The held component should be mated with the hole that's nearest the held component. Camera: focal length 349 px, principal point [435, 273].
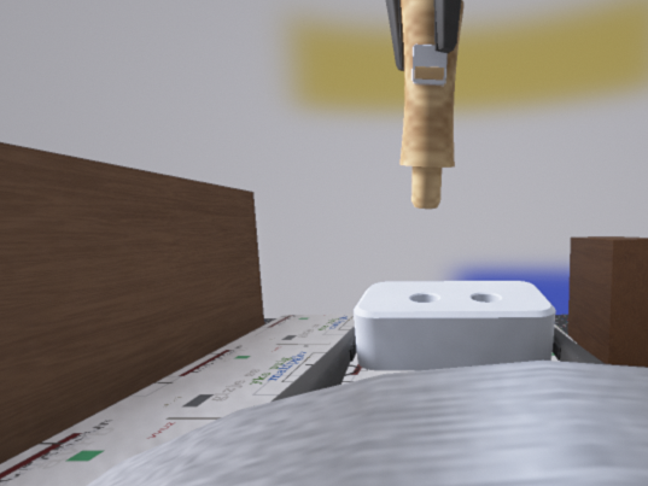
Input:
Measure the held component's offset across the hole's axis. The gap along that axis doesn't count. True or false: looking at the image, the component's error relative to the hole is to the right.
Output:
True
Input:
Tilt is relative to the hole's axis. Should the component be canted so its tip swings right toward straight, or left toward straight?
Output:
Right
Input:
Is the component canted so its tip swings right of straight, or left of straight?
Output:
Left
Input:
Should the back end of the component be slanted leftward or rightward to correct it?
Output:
It should be slanted leftward.
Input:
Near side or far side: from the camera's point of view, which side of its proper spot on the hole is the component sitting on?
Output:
Far side
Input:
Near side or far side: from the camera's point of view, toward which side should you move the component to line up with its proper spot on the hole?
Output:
Near side
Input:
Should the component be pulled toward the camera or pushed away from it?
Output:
pulled
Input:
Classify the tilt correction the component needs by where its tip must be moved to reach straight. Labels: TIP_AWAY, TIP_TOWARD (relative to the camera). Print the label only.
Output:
TIP_TOWARD
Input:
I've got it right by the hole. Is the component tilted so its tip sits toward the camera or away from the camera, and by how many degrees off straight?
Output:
Tip away from the camera, 5°
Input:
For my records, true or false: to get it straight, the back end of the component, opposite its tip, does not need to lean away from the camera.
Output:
False
